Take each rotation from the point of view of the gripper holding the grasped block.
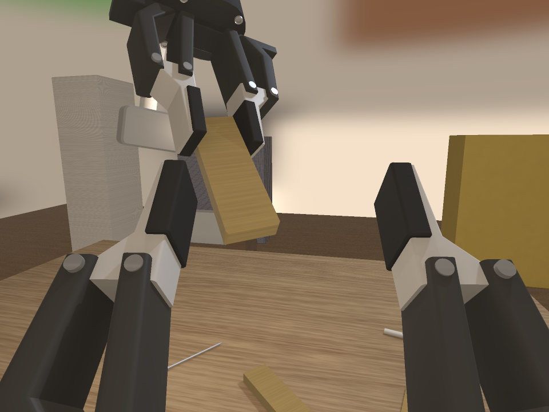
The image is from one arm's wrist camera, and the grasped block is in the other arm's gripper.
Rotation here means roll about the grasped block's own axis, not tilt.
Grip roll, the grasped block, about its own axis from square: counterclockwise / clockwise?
clockwise
